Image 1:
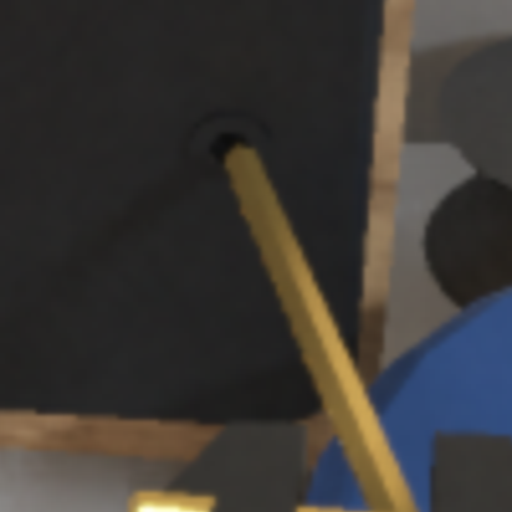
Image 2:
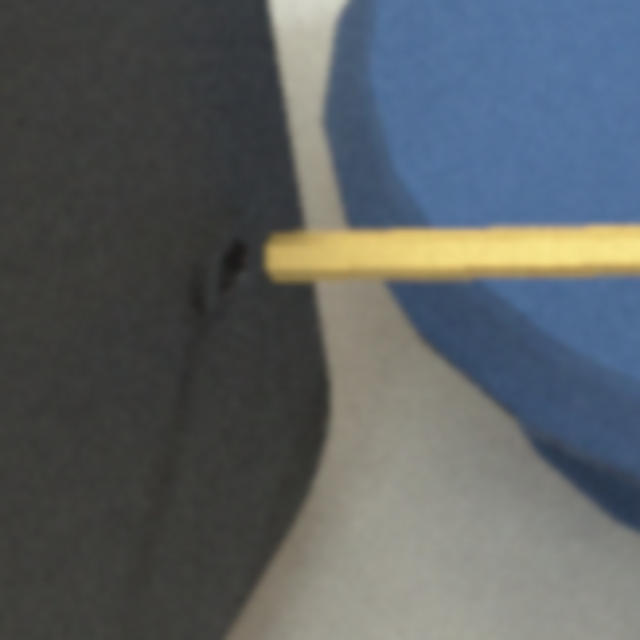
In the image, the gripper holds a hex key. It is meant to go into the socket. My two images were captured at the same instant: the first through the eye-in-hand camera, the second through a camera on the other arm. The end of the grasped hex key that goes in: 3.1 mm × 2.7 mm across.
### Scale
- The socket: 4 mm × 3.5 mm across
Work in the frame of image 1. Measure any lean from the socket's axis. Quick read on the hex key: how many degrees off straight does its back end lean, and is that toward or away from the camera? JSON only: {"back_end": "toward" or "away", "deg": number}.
{"back_end": "toward", "deg": 9}

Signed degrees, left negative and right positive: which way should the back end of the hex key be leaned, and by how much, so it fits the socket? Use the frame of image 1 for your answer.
-16°

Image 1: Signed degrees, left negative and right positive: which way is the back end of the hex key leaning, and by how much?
+16°

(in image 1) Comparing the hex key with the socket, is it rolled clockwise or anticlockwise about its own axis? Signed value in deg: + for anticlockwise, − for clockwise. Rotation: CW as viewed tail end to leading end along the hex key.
-17

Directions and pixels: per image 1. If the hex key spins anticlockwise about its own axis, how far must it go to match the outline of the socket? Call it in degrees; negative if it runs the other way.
17

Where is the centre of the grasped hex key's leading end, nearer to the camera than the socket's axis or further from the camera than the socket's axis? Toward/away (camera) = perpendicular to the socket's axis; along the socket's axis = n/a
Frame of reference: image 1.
Nearer
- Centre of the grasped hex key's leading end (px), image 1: (240,160)
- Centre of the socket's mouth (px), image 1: (231,151)
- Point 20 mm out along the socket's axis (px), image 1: (205,299)
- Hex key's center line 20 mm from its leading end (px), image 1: (294,284)
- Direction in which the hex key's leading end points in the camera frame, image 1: [-0.28, -0.63, 0.73]
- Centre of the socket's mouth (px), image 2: (233,266)
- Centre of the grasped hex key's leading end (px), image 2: (271,257)
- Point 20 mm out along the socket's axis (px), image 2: (513,355)
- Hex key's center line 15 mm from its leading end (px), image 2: (497,253)
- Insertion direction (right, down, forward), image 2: [-0.92, -0.26, 0.30]
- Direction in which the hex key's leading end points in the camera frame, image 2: [-0.98, 0.03, 0.18]
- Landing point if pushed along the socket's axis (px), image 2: (239,247)
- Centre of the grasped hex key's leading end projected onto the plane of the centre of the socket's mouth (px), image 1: (243,144)
